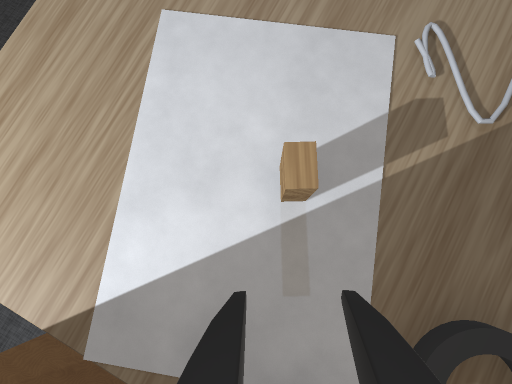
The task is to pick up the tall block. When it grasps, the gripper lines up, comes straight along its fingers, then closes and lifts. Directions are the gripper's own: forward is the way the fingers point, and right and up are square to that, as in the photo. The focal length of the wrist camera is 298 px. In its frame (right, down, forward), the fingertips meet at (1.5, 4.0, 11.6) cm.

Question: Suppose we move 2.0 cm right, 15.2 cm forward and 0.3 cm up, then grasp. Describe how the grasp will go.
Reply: It's held firmly, and lifts cleanly.

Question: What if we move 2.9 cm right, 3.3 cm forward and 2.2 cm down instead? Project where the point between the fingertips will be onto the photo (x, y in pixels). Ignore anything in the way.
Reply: (342, 270)

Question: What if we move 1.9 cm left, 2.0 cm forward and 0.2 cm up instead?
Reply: (247, 255)
